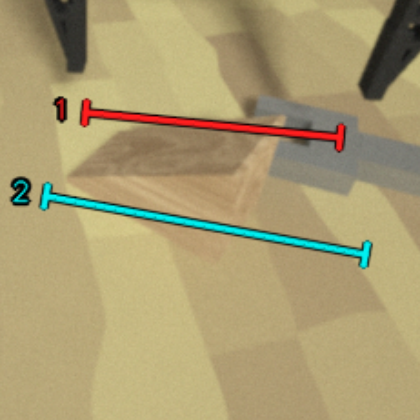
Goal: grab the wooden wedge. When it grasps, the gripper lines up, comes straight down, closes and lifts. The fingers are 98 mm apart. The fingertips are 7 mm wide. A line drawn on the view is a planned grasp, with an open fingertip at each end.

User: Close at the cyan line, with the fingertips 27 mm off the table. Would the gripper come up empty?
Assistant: Yes
